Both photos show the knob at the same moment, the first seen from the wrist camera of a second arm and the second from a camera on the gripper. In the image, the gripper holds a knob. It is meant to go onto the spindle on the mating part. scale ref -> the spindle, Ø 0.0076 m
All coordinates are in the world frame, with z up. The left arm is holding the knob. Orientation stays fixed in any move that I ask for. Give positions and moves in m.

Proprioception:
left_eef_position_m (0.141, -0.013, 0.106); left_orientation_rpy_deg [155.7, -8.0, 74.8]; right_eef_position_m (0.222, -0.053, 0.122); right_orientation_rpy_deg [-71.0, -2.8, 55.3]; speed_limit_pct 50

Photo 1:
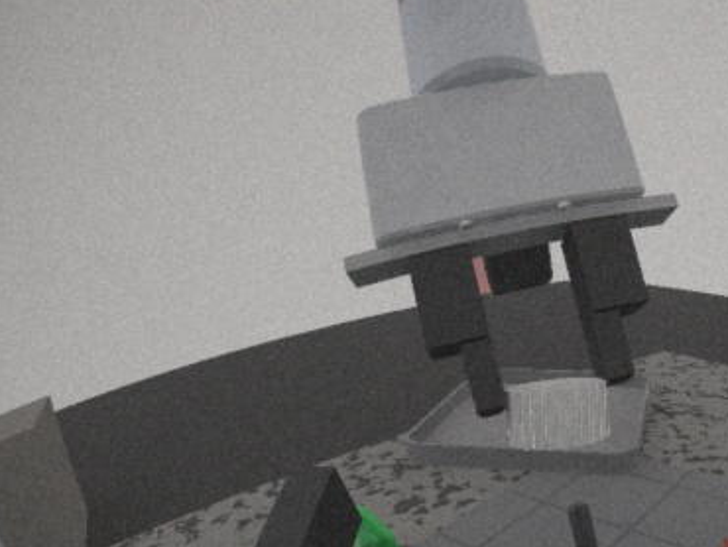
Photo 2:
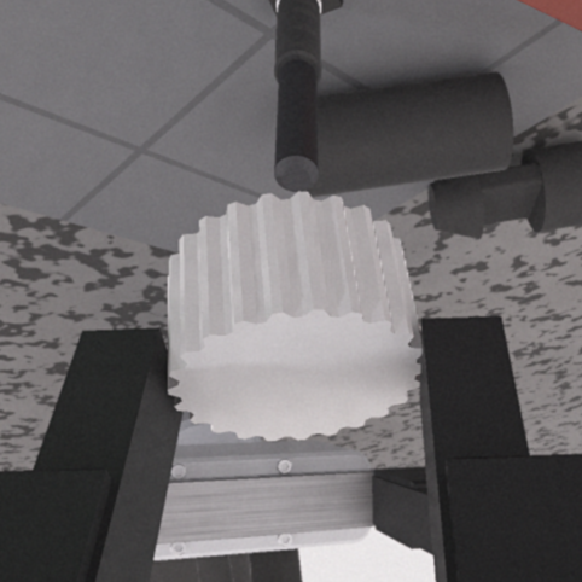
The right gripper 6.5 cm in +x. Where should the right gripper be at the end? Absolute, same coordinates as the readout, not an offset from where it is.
(0.287, -0.053, 0.122)
